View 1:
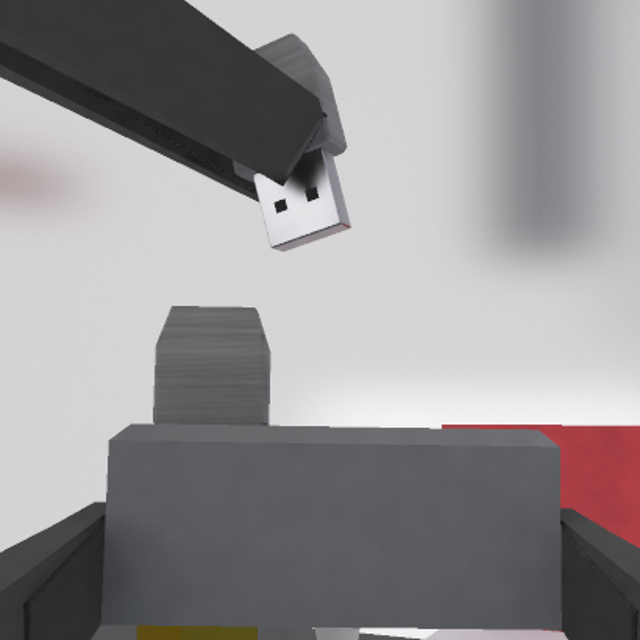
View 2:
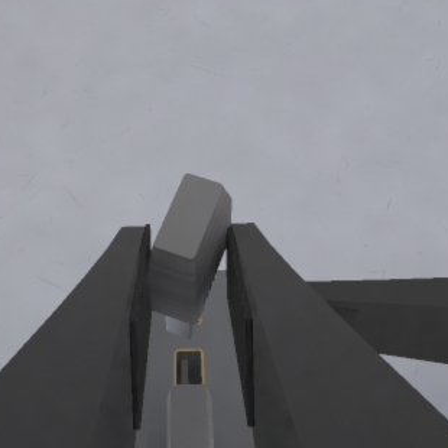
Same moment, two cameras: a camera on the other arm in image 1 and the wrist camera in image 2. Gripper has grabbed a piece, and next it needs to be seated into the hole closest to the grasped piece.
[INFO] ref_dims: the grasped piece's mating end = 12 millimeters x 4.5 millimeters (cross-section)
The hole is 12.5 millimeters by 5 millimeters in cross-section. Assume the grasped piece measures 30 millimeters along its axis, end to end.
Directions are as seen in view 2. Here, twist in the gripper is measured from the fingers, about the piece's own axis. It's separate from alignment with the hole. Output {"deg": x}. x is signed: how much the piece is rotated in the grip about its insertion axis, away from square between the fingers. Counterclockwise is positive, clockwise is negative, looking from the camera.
{"deg": -22}

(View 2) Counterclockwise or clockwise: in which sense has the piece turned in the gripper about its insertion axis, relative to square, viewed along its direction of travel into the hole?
Clockwise

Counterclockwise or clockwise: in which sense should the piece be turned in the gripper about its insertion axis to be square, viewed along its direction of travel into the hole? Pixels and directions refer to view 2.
Counterclockwise

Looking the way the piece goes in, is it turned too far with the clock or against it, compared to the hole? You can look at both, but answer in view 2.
With it

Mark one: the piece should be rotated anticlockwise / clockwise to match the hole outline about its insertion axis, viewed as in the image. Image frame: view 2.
anticlockwise

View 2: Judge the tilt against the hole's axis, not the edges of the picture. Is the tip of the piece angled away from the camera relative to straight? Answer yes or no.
yes

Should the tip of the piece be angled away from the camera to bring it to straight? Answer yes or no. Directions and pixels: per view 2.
no

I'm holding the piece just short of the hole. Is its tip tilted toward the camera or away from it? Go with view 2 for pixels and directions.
Away from the camera.

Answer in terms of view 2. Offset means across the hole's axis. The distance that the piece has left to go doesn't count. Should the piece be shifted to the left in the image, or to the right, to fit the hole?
It should be shifted to the left.

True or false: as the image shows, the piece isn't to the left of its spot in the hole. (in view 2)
True

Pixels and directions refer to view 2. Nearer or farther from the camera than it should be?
nearer
